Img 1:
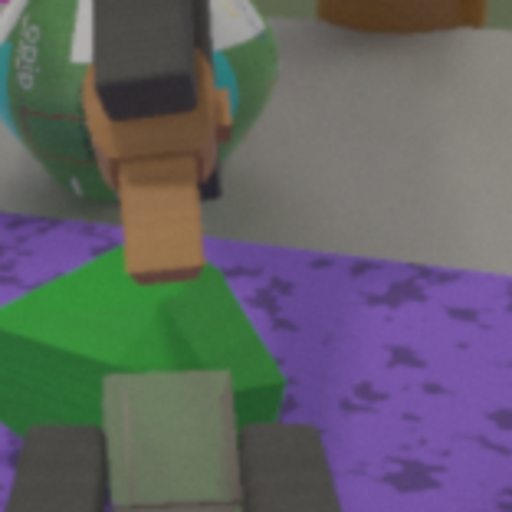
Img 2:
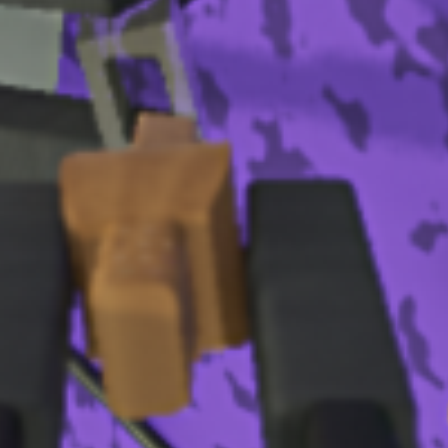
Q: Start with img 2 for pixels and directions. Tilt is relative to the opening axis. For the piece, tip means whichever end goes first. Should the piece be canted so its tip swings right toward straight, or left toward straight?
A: Left

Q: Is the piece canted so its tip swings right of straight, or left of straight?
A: Right

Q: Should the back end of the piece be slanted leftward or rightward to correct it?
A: It should be slanted rightward.

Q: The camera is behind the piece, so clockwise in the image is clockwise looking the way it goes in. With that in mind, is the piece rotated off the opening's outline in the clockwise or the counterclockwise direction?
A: It's rotated off in the clockwise direction.

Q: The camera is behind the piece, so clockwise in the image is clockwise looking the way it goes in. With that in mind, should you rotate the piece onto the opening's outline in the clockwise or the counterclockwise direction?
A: Rotate it in the counterclockwise direction.

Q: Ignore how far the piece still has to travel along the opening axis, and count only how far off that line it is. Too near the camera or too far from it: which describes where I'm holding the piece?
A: Too far from it.

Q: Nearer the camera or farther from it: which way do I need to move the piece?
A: Nearer the camera.

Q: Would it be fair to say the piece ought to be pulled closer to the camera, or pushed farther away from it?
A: pulled

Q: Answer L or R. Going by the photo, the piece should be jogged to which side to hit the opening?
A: L

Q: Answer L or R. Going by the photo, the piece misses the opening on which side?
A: R

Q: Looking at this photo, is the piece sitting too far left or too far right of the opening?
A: It's sitting too far right.
